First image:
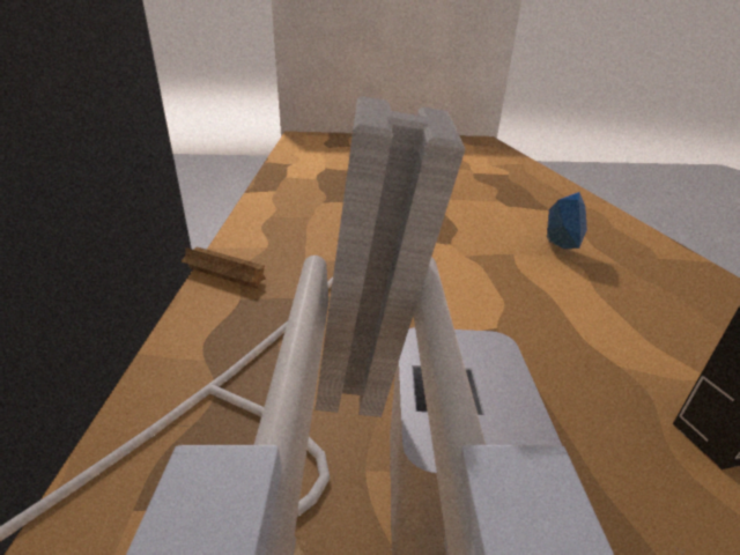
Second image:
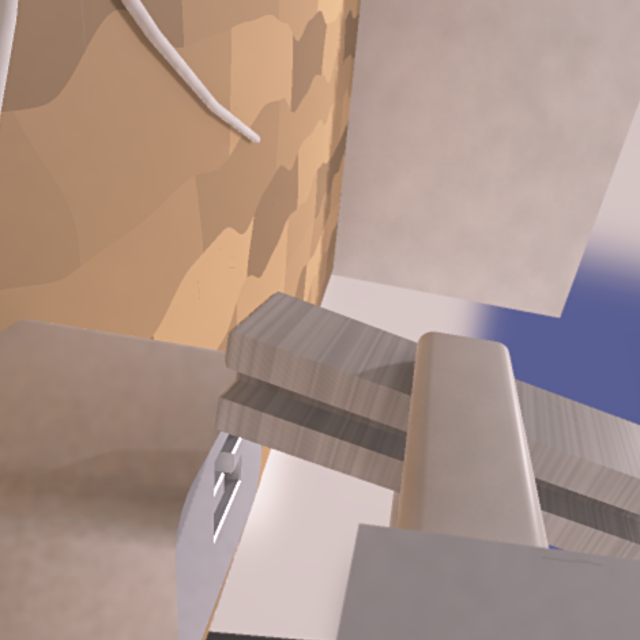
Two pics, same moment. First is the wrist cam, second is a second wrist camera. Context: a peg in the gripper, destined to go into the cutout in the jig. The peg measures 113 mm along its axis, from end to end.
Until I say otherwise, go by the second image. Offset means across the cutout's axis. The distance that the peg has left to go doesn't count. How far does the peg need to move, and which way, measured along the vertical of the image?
31.0 mm toward the bottom
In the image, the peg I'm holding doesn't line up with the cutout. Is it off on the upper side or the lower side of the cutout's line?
upper
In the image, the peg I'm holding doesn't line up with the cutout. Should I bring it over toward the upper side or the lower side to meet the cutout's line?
lower
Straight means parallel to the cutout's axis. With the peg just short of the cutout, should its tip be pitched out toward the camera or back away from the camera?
Out toward the camera
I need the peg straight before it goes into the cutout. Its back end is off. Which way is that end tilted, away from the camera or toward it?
Toward the camera.
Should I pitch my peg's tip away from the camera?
No.
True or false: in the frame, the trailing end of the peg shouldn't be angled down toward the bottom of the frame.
True
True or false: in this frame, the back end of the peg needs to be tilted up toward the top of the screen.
True
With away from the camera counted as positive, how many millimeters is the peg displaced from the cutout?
-29.6 mm
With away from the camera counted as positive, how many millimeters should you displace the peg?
29.6 mm
